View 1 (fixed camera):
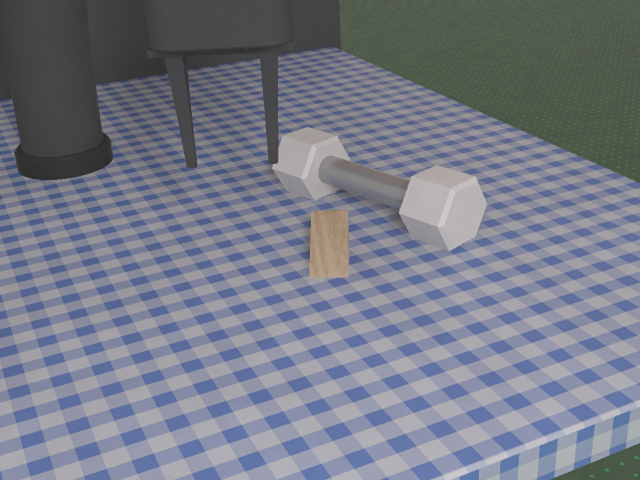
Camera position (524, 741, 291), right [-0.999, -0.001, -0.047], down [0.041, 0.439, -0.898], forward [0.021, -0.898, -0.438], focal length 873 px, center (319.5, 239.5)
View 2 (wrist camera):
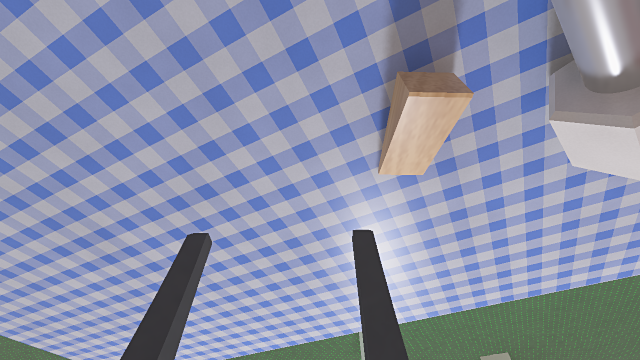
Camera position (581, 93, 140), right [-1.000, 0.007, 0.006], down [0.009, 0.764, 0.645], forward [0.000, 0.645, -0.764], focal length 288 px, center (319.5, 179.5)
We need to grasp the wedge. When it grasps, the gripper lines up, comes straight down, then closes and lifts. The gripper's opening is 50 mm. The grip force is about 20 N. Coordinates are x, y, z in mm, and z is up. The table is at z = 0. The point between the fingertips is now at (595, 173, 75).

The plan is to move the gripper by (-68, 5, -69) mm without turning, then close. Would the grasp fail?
No.

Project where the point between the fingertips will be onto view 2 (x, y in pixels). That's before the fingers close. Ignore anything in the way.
(419, 139)

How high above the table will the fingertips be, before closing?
6 mm

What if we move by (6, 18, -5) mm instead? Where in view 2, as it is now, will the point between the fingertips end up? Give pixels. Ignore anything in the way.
(271, 256)

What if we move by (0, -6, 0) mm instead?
(279, 224)

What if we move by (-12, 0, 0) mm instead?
(315, 235)
